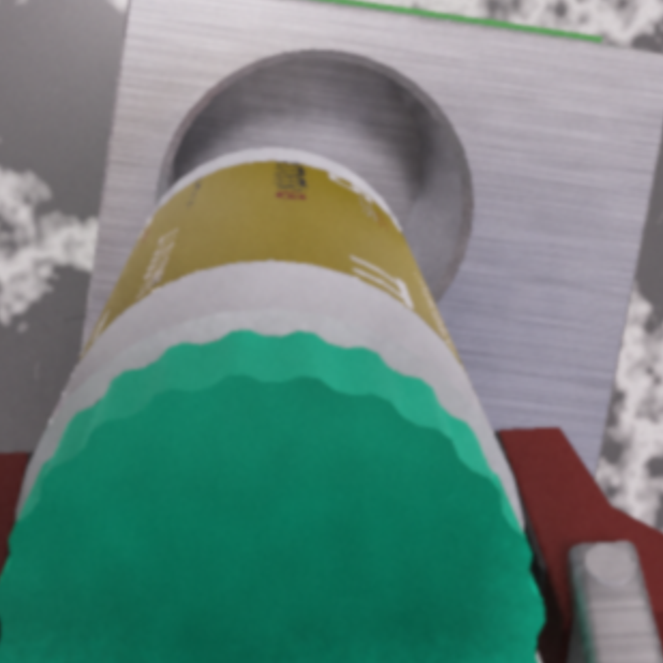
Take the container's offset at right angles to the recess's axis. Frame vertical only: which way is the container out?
Toward the bottom
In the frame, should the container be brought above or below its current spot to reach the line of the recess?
Above
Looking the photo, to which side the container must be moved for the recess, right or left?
Right
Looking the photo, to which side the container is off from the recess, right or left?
Left
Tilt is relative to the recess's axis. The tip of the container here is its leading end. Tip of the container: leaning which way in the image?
Right
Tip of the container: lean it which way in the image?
Left
